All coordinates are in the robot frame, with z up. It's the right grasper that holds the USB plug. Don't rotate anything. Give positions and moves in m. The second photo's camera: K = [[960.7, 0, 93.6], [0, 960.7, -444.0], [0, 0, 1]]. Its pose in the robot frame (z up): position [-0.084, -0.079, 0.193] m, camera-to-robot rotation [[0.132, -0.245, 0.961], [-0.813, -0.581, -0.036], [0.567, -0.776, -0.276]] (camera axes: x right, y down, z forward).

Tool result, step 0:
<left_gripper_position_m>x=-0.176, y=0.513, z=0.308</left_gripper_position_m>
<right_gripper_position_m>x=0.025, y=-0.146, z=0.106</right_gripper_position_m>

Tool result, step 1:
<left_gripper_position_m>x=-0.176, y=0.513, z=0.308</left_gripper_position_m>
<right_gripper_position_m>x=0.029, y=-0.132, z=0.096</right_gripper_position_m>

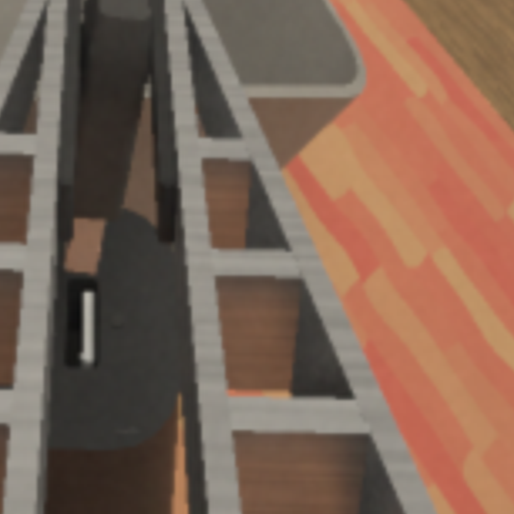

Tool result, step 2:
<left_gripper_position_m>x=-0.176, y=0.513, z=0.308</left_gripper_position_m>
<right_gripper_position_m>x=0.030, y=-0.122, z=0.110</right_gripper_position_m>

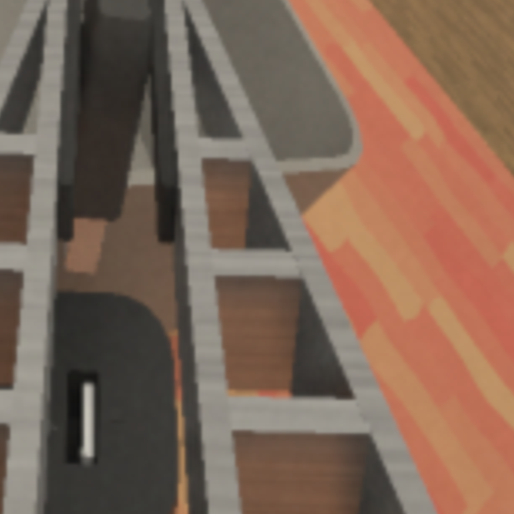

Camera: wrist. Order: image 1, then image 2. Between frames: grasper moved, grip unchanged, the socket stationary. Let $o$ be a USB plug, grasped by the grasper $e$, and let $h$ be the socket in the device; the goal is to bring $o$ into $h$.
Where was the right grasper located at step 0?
x=0.025, y=-0.146, z=0.106

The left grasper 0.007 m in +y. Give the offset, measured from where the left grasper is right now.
x=0.000, y=0.007, z=0.000
